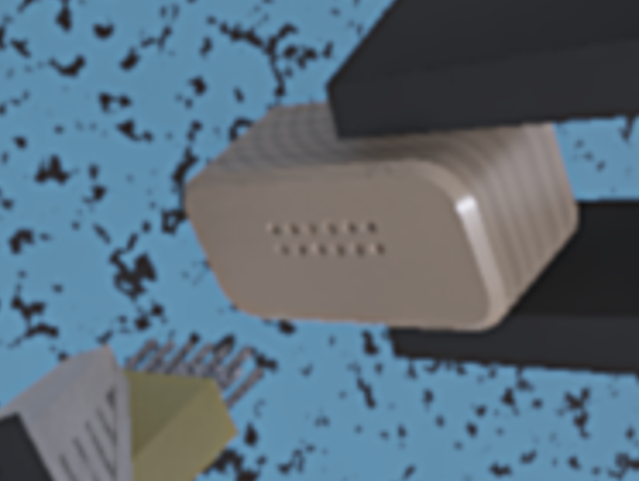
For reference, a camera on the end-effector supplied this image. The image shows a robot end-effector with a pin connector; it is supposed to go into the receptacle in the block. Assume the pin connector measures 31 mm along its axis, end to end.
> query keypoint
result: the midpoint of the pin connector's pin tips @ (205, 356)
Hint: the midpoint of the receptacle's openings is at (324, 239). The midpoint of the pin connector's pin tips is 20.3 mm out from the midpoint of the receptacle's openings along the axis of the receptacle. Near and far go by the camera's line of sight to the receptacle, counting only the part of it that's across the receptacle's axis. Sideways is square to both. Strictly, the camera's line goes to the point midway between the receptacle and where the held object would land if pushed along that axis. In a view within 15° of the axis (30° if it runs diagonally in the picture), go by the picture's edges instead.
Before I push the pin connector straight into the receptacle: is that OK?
Yes. It's lined up and straight, so push it straight in.
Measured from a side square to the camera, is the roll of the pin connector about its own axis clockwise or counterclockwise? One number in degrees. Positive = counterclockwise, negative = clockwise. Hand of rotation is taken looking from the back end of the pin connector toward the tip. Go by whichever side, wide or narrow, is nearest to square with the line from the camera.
-33
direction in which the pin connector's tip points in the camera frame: [0.62, -0.60, 0.50]
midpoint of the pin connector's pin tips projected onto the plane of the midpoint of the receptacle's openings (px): (324, 239)
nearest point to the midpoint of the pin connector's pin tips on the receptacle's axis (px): (205, 356)
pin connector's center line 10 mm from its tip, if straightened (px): (139, 421)
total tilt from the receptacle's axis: 0 degrees
